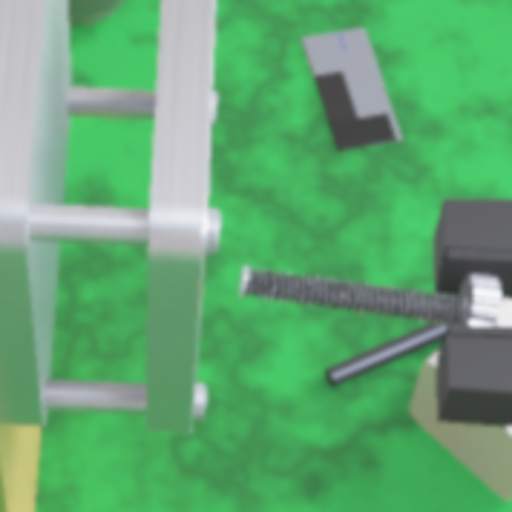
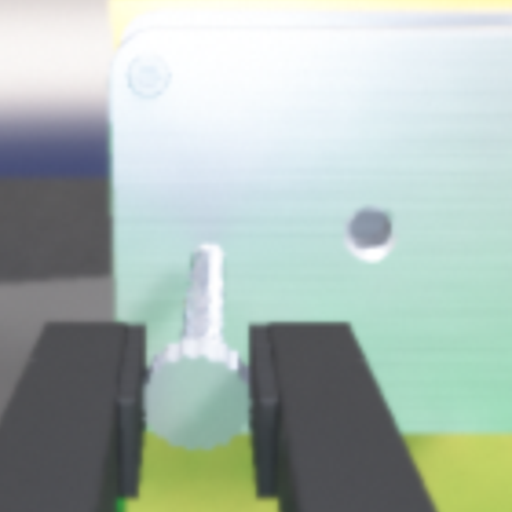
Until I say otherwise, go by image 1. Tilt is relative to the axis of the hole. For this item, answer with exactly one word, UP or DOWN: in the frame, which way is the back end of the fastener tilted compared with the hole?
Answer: DOWN
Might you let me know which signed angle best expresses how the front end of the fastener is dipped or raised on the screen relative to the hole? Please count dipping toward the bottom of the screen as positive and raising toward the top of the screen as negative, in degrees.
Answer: -5.4°
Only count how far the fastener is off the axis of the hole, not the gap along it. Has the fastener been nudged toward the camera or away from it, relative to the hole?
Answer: Toward it
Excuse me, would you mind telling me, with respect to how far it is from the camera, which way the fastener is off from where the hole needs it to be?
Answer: Too near the camera
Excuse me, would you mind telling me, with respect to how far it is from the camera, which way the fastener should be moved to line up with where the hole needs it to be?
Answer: Farther from the camera
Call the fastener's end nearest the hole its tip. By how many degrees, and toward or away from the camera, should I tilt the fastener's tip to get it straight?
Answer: 3.6 degrees, away from the camera.
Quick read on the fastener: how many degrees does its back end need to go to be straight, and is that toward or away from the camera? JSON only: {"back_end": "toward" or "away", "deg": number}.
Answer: {"back_end": "toward", "deg": 3.6}
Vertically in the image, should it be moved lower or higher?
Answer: Higher
